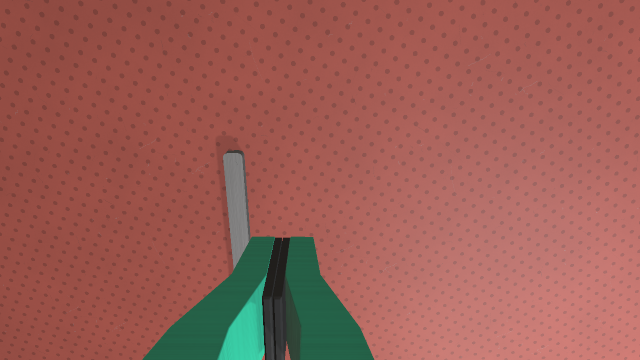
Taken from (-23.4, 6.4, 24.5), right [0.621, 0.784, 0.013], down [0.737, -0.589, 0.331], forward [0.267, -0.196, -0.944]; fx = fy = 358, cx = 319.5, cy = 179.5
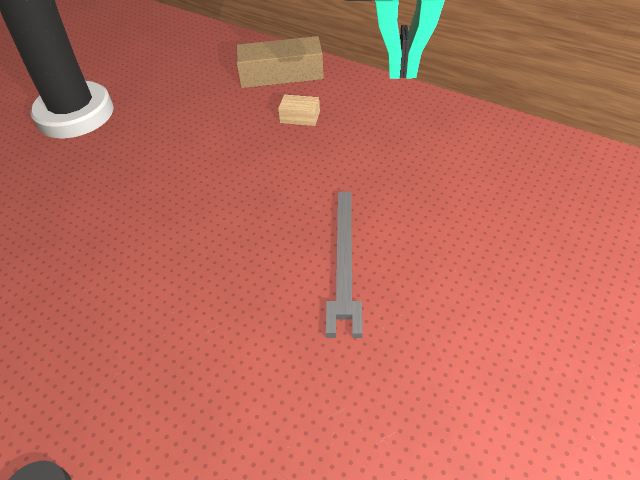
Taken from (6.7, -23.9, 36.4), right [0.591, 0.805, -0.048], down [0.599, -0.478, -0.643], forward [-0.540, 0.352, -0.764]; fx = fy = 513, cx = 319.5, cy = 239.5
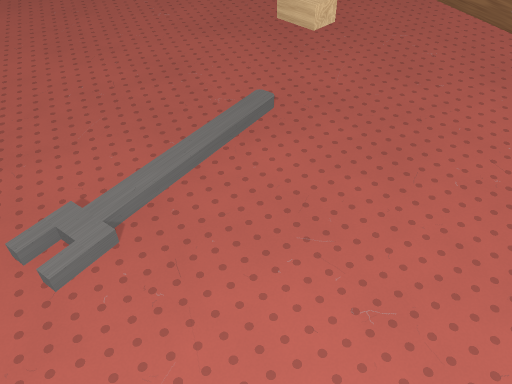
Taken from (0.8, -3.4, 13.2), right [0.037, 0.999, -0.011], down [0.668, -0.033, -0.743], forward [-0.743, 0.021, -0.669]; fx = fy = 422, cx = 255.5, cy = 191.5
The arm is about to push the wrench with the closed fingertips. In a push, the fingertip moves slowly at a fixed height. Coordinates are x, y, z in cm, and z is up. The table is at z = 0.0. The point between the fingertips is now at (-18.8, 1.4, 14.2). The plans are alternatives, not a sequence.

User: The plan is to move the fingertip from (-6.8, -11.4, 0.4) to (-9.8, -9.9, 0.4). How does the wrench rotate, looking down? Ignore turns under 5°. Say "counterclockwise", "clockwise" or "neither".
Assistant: neither

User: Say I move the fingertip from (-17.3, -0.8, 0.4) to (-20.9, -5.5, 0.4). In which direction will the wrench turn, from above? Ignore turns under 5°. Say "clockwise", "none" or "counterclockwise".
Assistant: counterclockwise

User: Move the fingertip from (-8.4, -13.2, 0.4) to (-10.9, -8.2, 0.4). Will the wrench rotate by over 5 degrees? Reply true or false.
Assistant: true

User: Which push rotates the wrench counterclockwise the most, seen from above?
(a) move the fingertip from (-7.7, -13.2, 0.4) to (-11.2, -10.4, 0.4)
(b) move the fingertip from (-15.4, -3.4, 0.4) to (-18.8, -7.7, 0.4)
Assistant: (b)

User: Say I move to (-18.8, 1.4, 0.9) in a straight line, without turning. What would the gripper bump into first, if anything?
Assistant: Nothing

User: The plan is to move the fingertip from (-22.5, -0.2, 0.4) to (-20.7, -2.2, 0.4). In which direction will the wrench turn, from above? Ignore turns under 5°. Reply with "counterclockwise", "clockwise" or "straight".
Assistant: straight

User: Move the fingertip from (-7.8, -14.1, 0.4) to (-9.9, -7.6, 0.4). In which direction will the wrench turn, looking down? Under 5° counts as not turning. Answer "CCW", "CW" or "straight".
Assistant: CCW

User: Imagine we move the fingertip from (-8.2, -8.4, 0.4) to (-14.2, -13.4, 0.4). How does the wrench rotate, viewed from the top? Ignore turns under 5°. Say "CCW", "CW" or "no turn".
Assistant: CW

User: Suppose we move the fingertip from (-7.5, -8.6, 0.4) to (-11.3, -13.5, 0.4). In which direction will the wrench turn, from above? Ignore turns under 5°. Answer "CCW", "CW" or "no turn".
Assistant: CW
